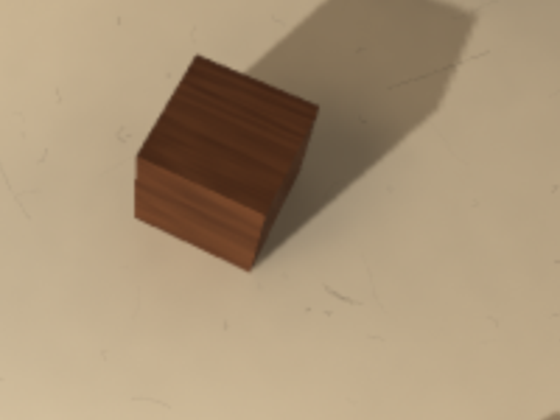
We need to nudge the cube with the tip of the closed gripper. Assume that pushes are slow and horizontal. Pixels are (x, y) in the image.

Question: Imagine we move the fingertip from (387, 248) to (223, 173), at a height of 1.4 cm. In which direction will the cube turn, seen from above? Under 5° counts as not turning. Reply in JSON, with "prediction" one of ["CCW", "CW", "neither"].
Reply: {"prediction": "neither"}
